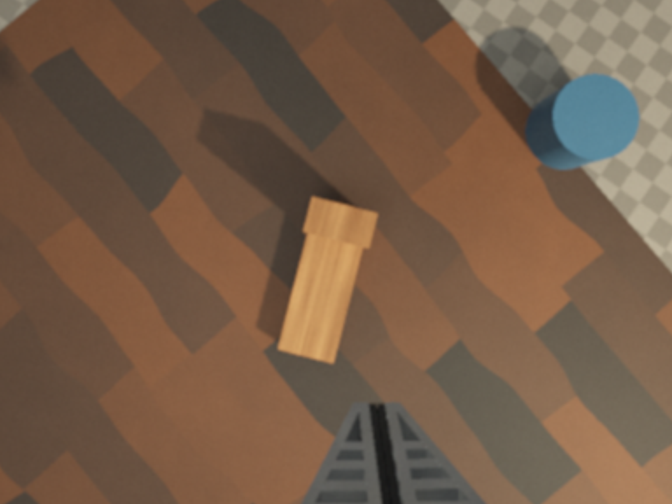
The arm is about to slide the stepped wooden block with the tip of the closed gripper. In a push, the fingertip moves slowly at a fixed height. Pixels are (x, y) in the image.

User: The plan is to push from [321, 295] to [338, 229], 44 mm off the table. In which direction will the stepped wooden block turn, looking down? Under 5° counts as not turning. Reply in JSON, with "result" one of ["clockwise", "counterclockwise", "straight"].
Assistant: {"result": "straight"}
